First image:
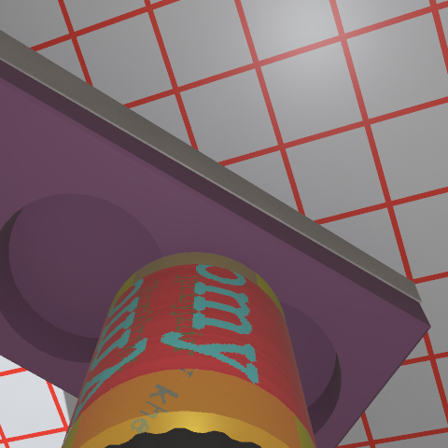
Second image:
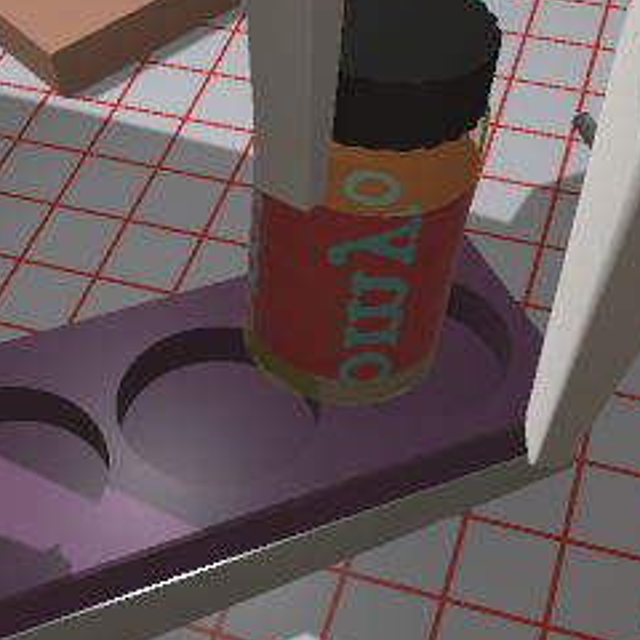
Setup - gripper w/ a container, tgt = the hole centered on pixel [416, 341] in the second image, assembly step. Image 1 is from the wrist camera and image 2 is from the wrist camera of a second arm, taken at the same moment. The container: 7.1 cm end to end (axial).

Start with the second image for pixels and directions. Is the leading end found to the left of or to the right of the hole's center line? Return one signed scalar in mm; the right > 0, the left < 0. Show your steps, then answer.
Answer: Leading end at [338, 342], hole at [416, 341]
Gap along the axis ≈ 1.7 mm
Pushed straight in, it lands at [338, 347]
Its miss has a component of 76.0 px to the left
Scale that way ≈ 4.78 px/mm
Offset = 76.0 / 4.78 = 15.9 mm
So: -15.9
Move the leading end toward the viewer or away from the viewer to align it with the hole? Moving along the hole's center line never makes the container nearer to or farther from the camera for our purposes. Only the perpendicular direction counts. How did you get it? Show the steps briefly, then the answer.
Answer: The second image: leading end at [338, 342], hole at [416, 341]
The first image: leading end at [196, 332], hole at [249, 378]
Let g be the gap along the axis, d the offset away from the second image's camera, and s the offset to the right in the second image
s ≈ -15.9 mm
In the second image it looks -3.1 mm out along the axis: 0.68 g + 0.73 d + 0.04 s = -3.1
In the first image it looks -8.7 mm out along the axis: 0.55 g - 0.4 d + 0.73 s = -8.7
Solving: g = 1.7 mm, d = -4.9 mm
So: Away
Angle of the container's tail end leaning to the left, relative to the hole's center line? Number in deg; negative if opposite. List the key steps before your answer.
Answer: Leading end at [338, 342]
50 mm back along its center line: [369, 132]
If it were straight, that would be at [361, 146]
The difference has a component of 6.0 px to the right
At about 5.78 px/mm, that's 6.0 / 5.78 = 1.0 mm
Its tail end leans asin(1.0 / 50) = 1° that way, so its leading end points to the left
So: -1
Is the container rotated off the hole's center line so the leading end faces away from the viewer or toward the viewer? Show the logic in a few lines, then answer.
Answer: If it were straight, the container would be seen about 42° from end-on
It's seen about 47° from end-on
Its tail end leans 47 - 42 = 5° away from the viewer, so its leading end points toward the viewer
So: Toward
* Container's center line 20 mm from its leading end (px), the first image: [193, 384]
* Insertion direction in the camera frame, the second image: [-0.05, 0.59, 0.80]
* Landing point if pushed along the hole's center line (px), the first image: [197, 328]
